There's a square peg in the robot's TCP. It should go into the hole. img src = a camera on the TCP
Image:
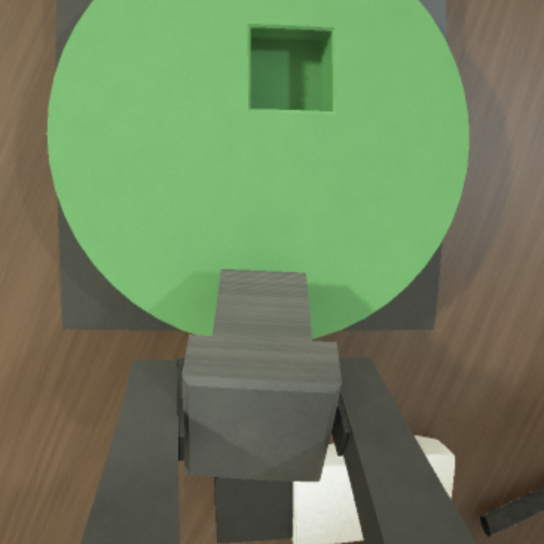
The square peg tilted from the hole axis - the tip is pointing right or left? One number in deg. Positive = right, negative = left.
6
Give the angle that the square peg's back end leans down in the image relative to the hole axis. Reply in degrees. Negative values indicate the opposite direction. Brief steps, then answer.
Tip at (261, 304)
30 mm back along its center line: (257, 418)
If it were straight, that would be at (284, 357)
The difference has a component of 66.8 px down in the image
At about 6.21 px/mm, that's 66.8 / 6.21 = 10.8 mm
Its back end leans asin(10.8 / 30) = 21° that way, so its tip points up in the image
Answer: 21
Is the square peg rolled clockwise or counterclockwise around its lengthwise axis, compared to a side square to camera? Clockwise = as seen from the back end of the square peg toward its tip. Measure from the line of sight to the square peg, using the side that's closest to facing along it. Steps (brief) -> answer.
Across its tip, its midline runs from (222, 302) to (299, 306)
Square to the camera, that would run from (222, 303) to (300, 304)
So it's rolled about 2° clockwise
Answer: clockwise
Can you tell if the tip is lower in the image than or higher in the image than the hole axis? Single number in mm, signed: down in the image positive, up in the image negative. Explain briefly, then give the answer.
Tip at (261, 304), hole at (292, 68)
Gap along the axis ≈ 5.2 mm
Pushed straight in, it lands at (258, 297)
Its miss has a component of 232.4 px down in the image
Scale that way ≈ 5.13 px/mm
Offset = 232.4 / 5.13 = 45.3 mm
Answer: 45.3
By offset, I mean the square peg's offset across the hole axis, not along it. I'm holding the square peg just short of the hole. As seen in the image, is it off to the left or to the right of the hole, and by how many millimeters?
To the left, 5.9 mm
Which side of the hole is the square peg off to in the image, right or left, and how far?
Left, 5.9 mm
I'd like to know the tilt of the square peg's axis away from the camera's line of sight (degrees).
36 deg
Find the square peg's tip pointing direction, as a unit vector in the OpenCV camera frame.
[0.14, -0.55, 0.82]
